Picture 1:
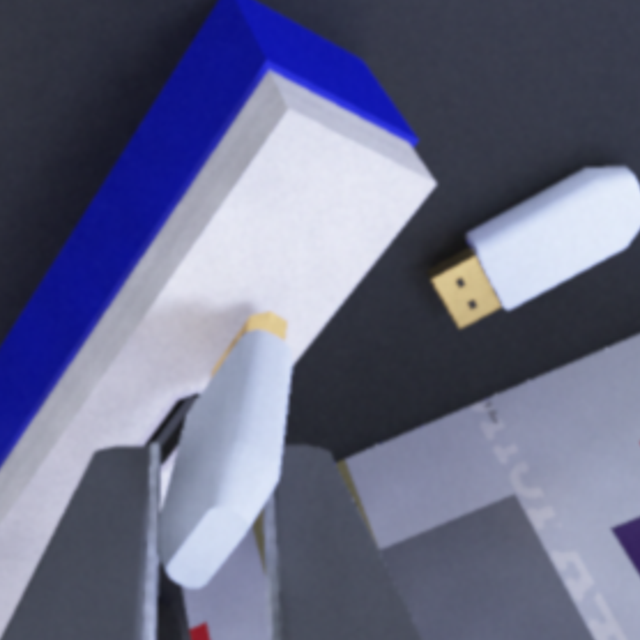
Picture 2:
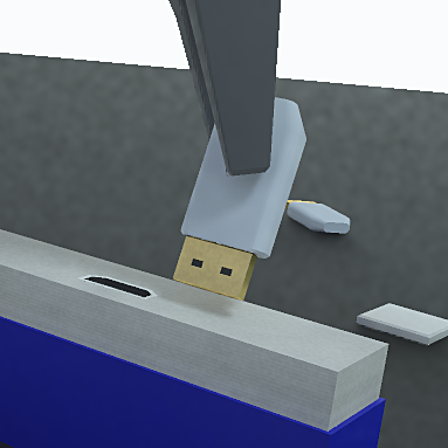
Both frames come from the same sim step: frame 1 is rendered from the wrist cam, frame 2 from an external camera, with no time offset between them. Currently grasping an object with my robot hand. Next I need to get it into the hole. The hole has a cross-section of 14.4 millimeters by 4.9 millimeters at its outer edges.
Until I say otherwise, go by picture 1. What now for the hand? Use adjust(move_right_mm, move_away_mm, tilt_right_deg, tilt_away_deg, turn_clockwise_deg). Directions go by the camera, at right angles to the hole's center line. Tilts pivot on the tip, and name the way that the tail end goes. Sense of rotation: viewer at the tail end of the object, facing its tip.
adjust(-12.2, 14.8, 15, 14, 2)
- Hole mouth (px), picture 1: (174, 428)
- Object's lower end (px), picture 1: (245, 350)
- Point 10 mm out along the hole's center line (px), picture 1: (184, 480)
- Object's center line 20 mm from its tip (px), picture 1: (228, 437)
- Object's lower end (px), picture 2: (209, 290)
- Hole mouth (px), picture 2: (119, 286)
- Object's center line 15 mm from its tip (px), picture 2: (232, 216)
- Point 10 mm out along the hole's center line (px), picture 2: (126, 238)
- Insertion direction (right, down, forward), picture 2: [-0.11, 0.97, 0.21]
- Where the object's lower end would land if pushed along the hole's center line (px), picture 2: (206, 311)
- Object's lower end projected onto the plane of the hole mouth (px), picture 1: (239, 330)
